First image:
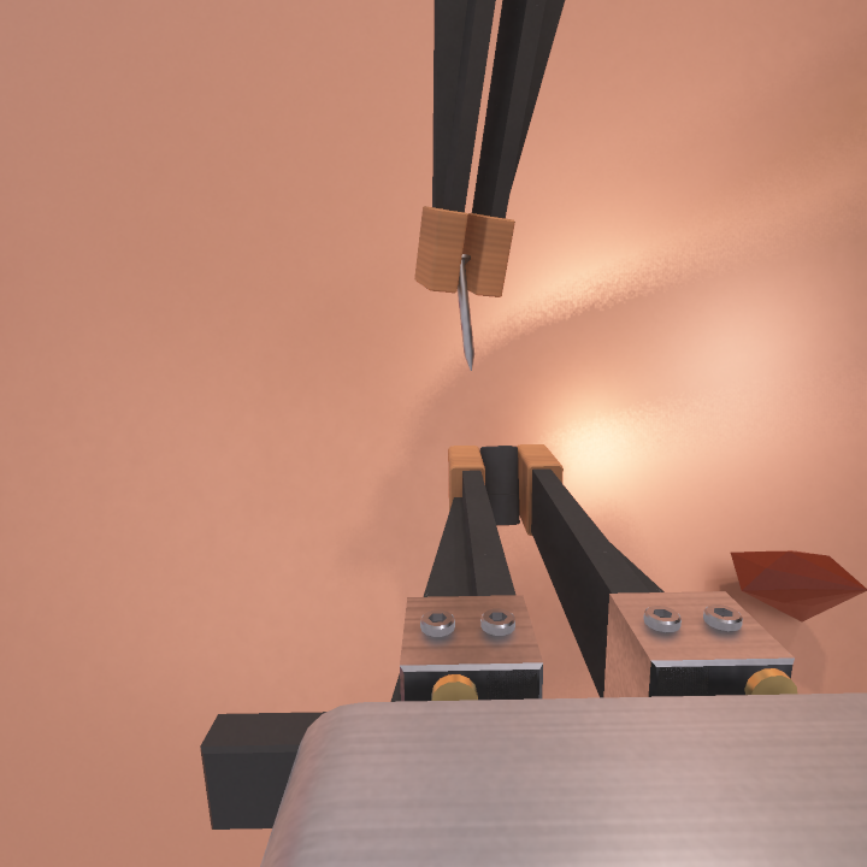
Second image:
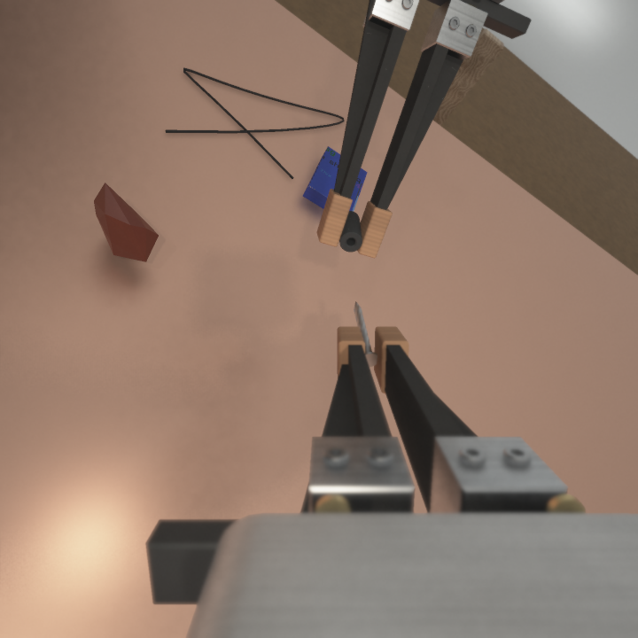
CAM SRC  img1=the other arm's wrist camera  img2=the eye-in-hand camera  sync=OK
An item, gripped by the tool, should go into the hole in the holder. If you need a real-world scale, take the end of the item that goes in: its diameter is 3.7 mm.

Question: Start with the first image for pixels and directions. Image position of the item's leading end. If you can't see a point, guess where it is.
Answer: (471, 370)
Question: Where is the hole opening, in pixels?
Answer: (498, 446)
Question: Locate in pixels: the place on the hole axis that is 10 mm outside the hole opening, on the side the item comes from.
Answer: (497, 415)
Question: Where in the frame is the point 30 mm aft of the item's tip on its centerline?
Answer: (462, 285)
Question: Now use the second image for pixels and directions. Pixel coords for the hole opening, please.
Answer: (351, 242)
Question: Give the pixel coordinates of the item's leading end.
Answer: (355, 301)
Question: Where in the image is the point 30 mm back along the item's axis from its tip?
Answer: (365, 344)
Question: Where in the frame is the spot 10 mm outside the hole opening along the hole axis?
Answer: (352, 253)
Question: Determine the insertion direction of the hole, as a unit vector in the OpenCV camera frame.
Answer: [0.00, -0.67, 0.74]
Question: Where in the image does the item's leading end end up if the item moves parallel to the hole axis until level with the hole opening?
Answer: (353, 270)
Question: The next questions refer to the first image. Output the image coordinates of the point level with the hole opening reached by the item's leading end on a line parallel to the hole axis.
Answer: (473, 449)
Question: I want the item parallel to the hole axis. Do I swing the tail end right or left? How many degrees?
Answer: right, 4.7 degrees
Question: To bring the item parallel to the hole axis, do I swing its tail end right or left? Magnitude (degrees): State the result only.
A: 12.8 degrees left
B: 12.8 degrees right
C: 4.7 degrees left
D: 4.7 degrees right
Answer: D
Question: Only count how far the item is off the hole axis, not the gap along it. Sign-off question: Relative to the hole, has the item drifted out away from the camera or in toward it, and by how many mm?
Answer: Out away from the camera, 15.0 mm
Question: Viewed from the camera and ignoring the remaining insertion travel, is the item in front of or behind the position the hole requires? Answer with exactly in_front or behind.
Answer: behind
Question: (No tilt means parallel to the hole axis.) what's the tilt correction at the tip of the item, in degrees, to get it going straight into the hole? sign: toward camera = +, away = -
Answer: +2.4°
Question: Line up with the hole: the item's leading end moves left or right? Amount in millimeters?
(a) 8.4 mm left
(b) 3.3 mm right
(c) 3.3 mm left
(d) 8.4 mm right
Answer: d
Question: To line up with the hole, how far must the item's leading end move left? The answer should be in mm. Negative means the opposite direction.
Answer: -8.4
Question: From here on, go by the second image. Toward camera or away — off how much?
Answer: 17.2 mm away from the camera.
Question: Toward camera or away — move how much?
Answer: 17.2 mm toward the camera.
